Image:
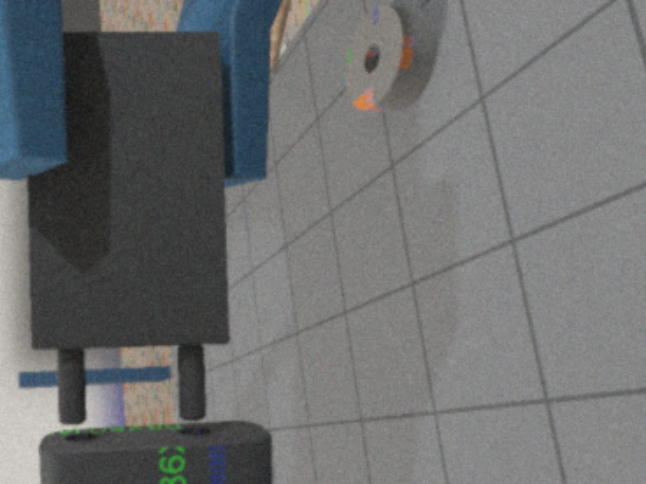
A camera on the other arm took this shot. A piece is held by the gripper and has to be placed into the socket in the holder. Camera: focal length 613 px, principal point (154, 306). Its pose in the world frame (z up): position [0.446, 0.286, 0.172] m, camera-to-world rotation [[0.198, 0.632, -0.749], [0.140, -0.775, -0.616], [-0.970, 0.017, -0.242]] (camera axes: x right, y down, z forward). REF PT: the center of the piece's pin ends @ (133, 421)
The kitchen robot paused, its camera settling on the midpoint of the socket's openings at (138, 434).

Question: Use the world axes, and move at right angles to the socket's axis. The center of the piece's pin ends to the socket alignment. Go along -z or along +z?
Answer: -z
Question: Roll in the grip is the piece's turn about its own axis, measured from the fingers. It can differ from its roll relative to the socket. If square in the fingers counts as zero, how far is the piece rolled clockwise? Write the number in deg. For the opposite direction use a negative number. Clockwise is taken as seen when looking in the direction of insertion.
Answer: 29
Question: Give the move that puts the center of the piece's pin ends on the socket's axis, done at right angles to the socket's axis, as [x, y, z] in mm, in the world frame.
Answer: [-4.4, -3.3, -2.0]
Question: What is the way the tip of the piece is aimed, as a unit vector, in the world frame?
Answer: [0.65, -0.76, -0.01]
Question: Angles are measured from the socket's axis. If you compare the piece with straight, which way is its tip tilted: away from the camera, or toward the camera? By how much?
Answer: Toward the camera, 4 degrees
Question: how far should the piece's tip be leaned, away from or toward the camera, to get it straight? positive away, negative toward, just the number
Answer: +4°
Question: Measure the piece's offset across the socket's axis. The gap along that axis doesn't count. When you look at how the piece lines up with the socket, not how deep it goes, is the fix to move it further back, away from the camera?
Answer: Yes
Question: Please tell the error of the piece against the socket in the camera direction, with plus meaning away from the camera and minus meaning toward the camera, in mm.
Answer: -5.8 mm
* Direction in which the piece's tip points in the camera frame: [0.03, 1.00, -0.02]
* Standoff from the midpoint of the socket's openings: 3.7 mm
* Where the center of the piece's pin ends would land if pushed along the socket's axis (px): (133, 442)
